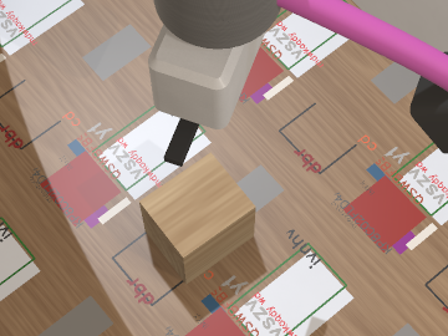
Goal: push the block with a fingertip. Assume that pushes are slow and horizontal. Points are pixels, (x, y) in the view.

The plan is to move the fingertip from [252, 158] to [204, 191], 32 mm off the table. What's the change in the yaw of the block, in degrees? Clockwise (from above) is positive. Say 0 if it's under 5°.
-16
